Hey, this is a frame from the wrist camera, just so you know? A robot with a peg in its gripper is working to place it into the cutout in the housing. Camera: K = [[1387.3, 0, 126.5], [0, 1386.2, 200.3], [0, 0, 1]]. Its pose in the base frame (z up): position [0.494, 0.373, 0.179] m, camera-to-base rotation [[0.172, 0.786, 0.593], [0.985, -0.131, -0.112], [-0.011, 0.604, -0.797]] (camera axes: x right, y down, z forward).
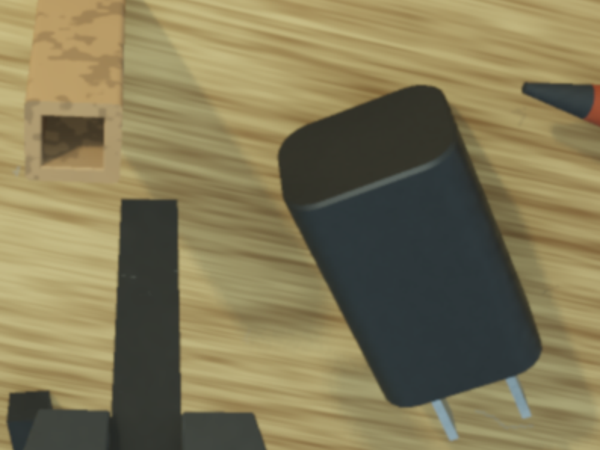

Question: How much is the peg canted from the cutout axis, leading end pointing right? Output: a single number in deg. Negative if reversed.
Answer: +0.8
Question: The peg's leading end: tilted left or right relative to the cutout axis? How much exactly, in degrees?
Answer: Right, 0.8°
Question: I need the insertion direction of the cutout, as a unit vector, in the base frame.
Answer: [0.00, 0.00, -1.00]
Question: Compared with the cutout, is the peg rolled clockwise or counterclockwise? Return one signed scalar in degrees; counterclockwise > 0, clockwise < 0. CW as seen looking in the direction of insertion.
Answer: +2.0
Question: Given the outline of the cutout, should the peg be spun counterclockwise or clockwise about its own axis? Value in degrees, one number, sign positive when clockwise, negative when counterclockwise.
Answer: +2.0
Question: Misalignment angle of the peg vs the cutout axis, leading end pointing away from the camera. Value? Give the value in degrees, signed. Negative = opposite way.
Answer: +4.7
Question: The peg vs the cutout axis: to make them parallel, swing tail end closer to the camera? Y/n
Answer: No
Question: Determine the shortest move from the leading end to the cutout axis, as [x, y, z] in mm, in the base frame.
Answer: [-12.5, -7.6, 0.0]
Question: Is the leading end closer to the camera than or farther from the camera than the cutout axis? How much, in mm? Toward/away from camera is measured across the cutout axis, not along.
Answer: Farther, 10.7 mm
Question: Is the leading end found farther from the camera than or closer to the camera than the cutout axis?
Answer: Farther
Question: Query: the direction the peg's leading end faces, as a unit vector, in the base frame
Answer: [0.08, 0.00, -1.00]
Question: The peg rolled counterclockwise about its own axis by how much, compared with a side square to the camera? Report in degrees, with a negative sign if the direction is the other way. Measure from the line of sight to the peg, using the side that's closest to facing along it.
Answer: 0.0
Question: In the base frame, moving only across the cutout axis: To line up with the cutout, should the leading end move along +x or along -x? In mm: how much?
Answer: -x, 12.5 mm
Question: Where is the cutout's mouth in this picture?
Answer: (72, 143)
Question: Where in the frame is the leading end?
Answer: (148, 222)
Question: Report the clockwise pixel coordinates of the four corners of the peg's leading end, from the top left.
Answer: (120, 198), (177, 199), (176, 246), (120, 245)
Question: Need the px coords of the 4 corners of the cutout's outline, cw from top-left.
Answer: (41, 115), (104, 118), (103, 169), (41, 167)
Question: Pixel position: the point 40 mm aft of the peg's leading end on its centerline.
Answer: (146, 432)
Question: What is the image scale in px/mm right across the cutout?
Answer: 8.0
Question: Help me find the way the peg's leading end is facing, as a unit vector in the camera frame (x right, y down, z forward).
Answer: [0.02, -0.54, 0.84]
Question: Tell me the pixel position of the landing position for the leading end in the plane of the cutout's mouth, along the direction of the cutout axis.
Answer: (148, 213)
